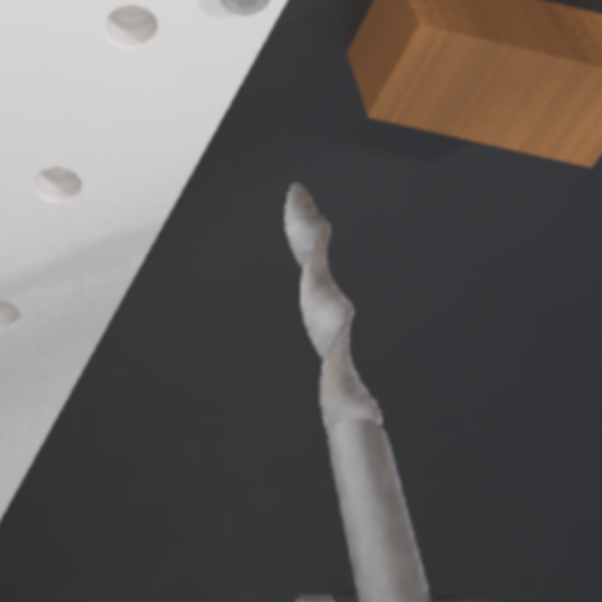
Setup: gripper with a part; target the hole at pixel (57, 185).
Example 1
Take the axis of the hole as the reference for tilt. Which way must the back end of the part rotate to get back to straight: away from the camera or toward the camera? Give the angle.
Away from the camera, 14°
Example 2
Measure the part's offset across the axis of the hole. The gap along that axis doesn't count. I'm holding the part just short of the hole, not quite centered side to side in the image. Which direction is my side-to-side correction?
Leftward.
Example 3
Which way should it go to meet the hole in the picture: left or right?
Left
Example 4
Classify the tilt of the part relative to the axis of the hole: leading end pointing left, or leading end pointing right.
Right
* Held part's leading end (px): [302, 200]
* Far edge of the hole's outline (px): [60, 201]
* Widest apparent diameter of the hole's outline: 47 px
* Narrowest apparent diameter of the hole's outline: 33 px
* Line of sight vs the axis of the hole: 48°
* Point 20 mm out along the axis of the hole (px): [52, 321]
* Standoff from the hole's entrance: 4.1 mm
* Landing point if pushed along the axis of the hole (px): [296, 175]
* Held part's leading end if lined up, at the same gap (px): [56, 209]
